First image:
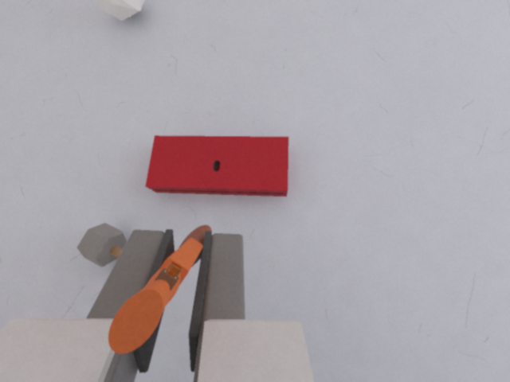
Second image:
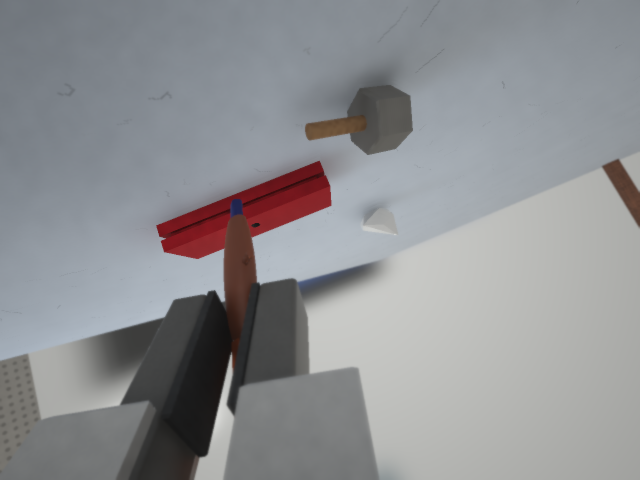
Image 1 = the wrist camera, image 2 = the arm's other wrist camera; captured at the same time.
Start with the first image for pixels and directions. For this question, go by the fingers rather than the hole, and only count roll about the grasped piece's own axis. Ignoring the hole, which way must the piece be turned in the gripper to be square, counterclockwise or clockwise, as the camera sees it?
It must be turned counterclockwise in the gripper.

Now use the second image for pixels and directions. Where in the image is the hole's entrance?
(255,225)

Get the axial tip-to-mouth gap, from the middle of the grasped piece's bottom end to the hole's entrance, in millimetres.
2.0

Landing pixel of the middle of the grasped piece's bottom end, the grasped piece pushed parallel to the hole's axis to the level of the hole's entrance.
(234,197)

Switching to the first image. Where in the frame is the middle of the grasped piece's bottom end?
(201,237)

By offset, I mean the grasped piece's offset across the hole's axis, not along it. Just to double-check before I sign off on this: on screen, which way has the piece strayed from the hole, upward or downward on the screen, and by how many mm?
Downward, 34.6 mm

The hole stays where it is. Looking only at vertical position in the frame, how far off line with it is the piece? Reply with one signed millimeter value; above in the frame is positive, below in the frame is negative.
-34.6 mm

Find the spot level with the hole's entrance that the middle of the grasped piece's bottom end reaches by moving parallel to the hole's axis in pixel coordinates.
(202,237)

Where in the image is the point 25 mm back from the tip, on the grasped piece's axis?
(194,246)

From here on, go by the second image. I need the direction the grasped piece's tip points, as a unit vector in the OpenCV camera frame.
[-0.15, -0.91, 0.37]

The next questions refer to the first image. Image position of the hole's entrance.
(216,165)

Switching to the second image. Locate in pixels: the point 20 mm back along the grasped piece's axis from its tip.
(239,265)

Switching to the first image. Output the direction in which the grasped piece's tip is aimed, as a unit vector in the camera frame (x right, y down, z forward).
[-0.11, 0.06, 0.99]

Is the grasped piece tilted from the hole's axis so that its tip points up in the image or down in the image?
Up

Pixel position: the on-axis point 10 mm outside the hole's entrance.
(211,157)

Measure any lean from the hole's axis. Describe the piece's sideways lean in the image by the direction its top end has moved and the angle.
Right, 10.9°

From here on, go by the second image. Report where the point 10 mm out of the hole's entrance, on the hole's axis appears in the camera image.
(263,246)

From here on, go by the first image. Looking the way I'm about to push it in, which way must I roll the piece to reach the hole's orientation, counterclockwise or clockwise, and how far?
Counterclockwise, 31.4°.

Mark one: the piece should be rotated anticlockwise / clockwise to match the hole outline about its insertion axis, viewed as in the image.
anticlockwise

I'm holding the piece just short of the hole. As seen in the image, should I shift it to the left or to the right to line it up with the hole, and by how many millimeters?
To the right, 4.8 mm

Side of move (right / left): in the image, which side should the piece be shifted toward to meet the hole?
Right

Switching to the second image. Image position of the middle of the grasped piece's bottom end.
(236,203)

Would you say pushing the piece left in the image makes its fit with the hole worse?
Yes

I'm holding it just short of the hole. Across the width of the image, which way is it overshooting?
To the left.
